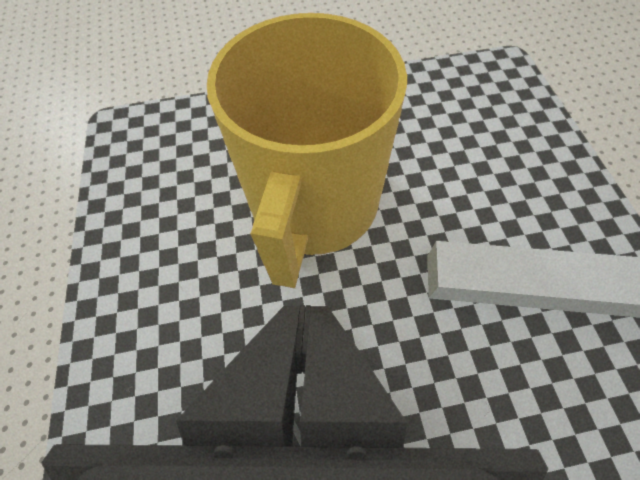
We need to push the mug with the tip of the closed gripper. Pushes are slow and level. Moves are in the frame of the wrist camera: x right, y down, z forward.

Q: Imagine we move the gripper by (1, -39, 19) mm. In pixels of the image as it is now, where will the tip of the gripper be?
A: (308, 229)

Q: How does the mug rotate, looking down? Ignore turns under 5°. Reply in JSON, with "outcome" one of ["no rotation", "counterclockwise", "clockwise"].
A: {"outcome": "no rotation"}

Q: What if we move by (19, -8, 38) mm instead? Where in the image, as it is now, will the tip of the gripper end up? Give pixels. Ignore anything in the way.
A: (343, 285)

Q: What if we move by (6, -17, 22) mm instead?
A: (320, 272)

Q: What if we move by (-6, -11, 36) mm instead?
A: (297, 280)
